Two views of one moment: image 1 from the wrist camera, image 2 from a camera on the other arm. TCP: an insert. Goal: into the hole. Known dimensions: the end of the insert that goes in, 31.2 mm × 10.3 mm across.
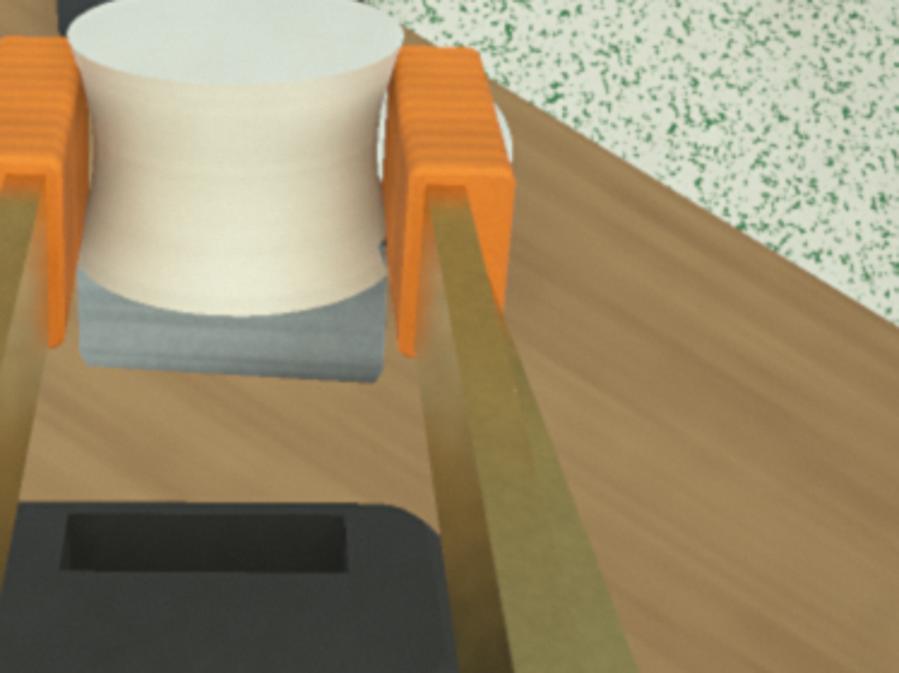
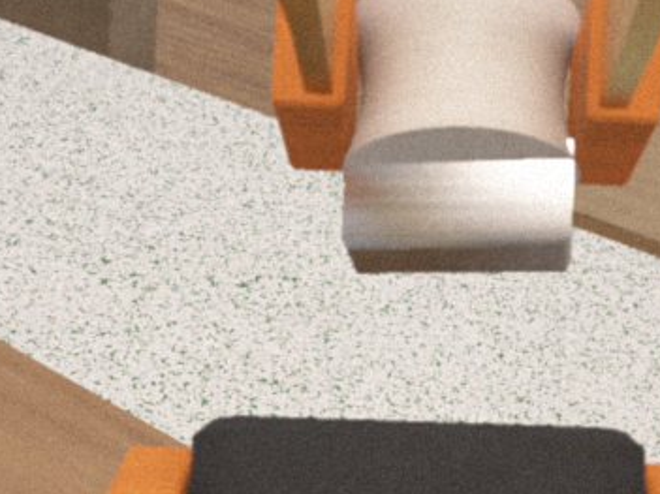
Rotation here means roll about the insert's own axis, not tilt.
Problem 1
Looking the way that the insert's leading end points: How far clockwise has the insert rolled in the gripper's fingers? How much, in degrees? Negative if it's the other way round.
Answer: +6
